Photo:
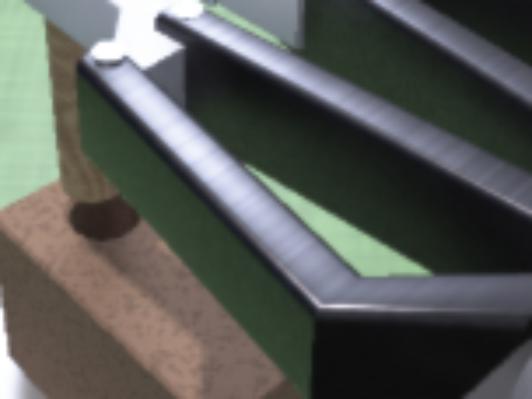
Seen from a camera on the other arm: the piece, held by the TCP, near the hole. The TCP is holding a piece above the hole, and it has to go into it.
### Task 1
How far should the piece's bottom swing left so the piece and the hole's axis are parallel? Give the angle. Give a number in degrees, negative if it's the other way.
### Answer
0
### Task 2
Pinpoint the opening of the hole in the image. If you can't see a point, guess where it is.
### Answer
(104, 211)
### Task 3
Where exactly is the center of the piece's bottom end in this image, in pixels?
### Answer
(94, 184)
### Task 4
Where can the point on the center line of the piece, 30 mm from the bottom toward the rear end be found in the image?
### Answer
(84, 66)
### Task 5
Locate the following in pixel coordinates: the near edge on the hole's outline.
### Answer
(106, 236)
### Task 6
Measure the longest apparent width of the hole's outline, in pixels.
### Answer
73 px
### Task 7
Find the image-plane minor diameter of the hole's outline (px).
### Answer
49 px
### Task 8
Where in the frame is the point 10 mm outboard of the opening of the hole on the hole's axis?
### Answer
(102, 175)
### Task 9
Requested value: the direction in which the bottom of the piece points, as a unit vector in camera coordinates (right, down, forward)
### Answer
[-0.04, 0.81, 0.58]
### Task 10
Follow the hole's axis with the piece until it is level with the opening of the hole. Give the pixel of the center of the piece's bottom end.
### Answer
(96, 216)
